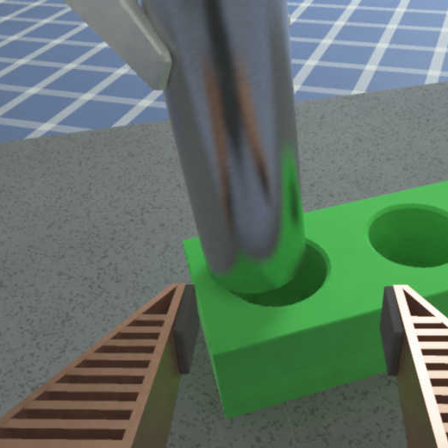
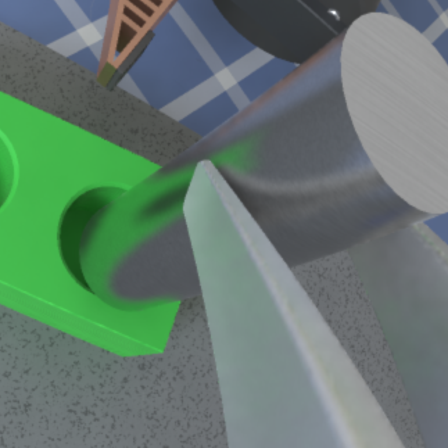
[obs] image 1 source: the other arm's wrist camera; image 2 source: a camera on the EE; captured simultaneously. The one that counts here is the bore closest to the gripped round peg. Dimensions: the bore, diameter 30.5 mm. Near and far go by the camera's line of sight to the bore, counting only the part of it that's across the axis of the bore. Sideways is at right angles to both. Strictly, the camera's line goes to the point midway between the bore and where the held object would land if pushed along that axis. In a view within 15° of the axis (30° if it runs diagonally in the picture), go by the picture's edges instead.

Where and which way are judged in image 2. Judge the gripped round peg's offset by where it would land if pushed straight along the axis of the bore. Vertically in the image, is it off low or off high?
Low

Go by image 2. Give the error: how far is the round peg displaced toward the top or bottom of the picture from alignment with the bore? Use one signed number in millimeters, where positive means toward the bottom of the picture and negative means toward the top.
+6.2 mm

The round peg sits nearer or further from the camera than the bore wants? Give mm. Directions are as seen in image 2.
Further, 0.9 mm.

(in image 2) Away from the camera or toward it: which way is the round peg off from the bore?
away

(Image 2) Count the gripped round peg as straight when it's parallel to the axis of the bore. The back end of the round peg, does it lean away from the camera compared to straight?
Yes

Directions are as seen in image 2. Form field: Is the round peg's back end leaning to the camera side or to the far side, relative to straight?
The back end leans 3° to the far side.

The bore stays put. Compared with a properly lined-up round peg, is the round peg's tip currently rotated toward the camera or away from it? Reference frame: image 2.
The tip is rotated 3° toward the camera.
